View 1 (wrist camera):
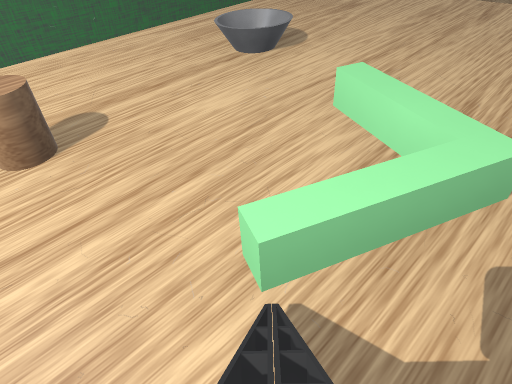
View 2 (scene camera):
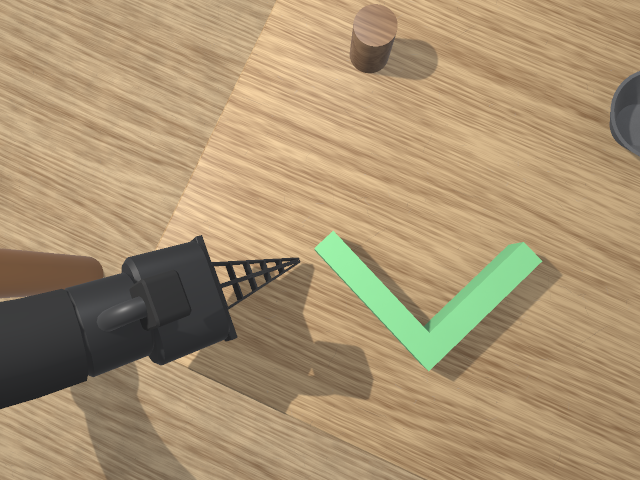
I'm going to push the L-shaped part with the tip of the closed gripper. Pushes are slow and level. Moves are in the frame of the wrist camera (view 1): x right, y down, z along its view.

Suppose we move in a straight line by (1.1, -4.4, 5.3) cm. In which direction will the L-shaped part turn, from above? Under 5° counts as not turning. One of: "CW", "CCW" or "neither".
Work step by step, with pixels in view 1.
The push goes from (272, 314) to (287, 196).
In view 1, it goes mostly up.
The center of mass is at (392, 156). Projected to the push's height, it's at (391, 161).
The push's line passes left of the center of mass.
Pushing up, left of the center of mass, turns it clockwise.
Answer: CW
